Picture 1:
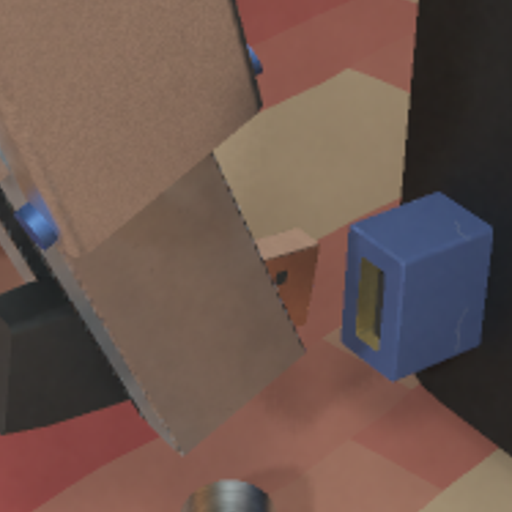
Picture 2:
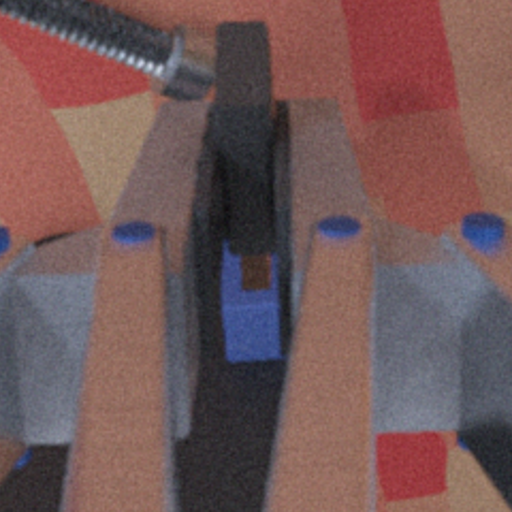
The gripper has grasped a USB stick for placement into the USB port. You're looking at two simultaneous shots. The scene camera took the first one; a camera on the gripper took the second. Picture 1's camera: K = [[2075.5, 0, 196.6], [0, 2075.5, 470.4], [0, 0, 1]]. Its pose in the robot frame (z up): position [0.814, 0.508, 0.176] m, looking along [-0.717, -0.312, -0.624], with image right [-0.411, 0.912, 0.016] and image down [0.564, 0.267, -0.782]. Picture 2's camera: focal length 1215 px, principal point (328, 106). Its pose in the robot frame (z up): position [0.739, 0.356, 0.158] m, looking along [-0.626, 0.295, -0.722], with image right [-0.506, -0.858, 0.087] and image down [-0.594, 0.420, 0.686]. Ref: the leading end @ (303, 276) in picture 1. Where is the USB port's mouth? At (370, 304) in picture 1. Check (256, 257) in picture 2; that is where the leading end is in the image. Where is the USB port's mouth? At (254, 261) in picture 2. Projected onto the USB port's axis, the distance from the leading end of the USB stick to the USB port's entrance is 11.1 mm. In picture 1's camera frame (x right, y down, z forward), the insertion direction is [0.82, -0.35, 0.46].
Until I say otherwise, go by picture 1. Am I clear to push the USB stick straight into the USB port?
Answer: Not yet. Tilt the USB stick's rear end 3° down in the image and 4° away from the camera, pivoting on its leading end. Twist it 3° counterclockwise, as seen from its rear end. Shift the USB stick 6.4 mm down in the image and 5.1 mm away from the camera. Then push it straight in.
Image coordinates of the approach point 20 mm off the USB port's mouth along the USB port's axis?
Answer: (245, 354)
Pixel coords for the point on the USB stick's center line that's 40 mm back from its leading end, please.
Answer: (31, 357)
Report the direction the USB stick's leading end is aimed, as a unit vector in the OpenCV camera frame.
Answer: [0.81, -0.28, 0.52]
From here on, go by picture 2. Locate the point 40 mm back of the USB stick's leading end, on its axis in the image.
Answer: (243, 89)
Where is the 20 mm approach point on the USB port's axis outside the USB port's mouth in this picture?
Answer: (250, 181)
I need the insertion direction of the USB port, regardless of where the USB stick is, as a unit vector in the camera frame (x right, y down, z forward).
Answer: [0.00, 0.73, 0.69]
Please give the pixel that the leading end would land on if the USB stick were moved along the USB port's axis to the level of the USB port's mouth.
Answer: (259, 300)
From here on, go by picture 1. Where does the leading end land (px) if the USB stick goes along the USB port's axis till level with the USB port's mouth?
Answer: (372, 249)
